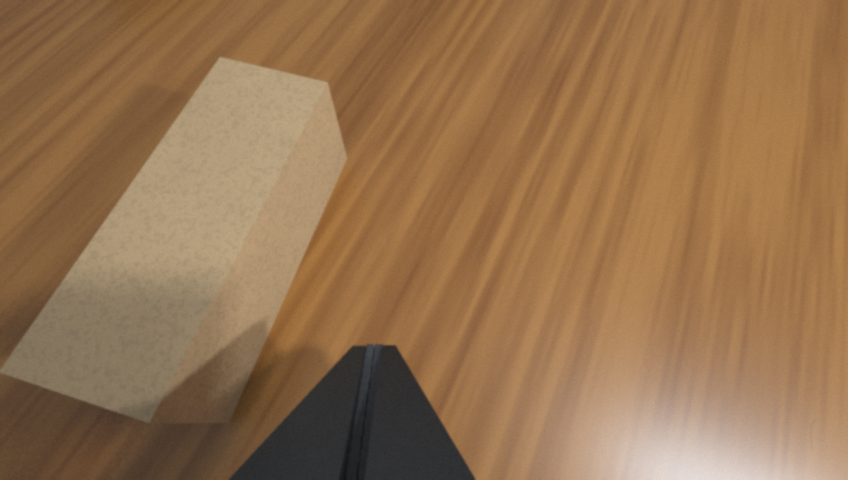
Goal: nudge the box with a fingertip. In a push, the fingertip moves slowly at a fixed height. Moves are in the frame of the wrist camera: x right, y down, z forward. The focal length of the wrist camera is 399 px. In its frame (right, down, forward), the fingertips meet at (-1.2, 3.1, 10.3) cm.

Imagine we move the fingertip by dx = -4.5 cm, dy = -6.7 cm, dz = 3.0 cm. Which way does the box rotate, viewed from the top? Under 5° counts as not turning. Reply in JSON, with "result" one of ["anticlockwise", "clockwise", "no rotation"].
{"result": "anticlockwise"}

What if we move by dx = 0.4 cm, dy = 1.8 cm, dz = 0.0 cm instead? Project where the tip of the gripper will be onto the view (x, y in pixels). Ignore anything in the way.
(391, 430)

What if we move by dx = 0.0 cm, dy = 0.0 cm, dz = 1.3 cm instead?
(381, 348)

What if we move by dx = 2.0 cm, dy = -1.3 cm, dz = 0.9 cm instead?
(451, 306)

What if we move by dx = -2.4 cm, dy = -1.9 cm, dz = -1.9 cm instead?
(252, 300)
